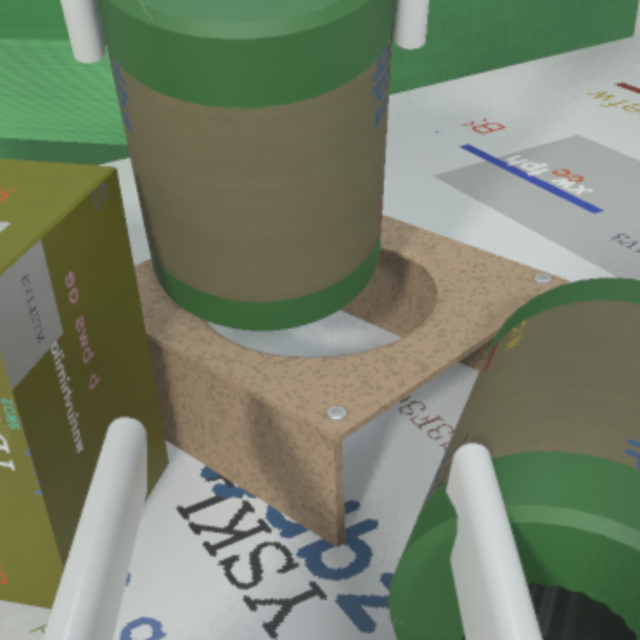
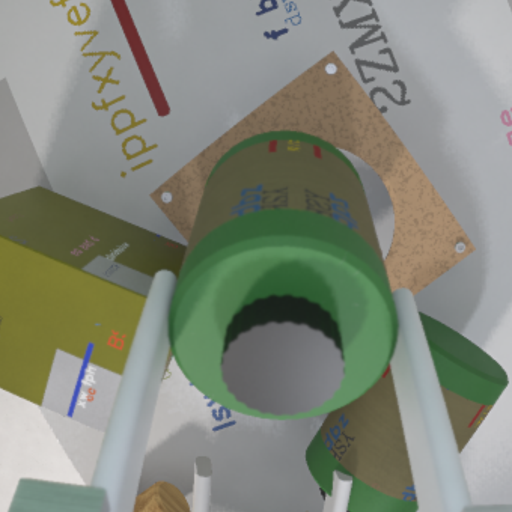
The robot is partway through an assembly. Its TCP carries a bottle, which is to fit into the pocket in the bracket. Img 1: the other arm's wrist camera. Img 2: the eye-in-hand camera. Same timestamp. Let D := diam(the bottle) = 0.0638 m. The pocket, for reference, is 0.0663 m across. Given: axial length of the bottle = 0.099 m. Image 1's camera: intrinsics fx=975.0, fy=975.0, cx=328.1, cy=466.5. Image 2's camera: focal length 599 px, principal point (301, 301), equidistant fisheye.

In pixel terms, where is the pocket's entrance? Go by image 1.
(319, 290)

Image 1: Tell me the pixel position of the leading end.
(266, 250)

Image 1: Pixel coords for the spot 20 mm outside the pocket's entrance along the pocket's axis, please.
(316, 223)

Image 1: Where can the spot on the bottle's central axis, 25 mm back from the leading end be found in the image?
(261, 179)

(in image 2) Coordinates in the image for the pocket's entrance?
(316, 225)

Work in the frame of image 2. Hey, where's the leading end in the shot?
(284, 205)

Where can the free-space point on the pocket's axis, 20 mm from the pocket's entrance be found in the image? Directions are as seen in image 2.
(319, 234)

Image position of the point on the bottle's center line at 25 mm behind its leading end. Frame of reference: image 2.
(283, 235)

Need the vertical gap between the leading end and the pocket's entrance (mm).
9 mm

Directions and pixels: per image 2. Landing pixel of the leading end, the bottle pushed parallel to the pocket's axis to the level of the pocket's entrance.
(283, 202)

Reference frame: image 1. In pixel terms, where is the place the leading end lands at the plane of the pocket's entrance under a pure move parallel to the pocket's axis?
(268, 279)

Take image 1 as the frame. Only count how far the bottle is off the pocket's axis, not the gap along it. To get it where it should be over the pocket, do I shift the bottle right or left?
right

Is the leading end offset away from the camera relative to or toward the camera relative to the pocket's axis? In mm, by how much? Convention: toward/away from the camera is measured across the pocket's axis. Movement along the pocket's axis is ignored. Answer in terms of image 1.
Away, 8 mm

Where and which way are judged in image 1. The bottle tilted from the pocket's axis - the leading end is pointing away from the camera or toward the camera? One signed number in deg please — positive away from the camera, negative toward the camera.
17.2

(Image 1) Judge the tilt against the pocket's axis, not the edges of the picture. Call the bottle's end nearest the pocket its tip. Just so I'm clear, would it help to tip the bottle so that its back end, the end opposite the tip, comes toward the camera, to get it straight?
No
